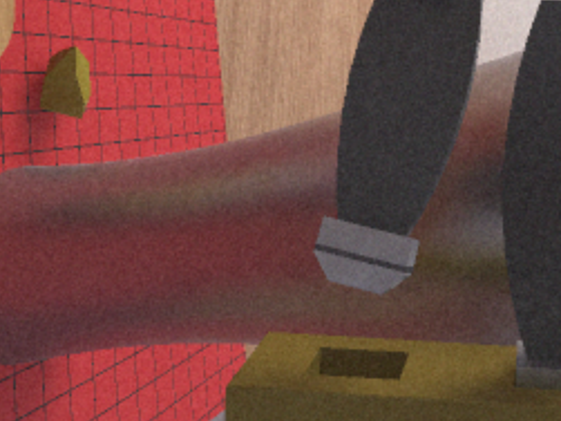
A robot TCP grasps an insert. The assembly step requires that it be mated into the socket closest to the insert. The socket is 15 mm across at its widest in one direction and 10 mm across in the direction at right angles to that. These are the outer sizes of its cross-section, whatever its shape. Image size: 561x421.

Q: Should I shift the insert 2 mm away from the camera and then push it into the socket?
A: No. Tilt the insert's tail end 14° left and 16° towards the camera, pivoting on its leading end. Then make that move, and guide it straight in.
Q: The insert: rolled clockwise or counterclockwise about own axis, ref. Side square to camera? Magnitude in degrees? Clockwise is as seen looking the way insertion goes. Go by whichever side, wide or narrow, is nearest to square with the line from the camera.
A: Clockwise, 9°
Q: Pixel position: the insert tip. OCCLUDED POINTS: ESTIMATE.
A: [357, 287]
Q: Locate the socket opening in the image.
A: [358, 362]
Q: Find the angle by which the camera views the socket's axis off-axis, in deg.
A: 66°
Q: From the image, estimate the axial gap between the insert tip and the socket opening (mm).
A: 13 mm
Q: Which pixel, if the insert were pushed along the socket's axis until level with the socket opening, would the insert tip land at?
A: [356, 368]
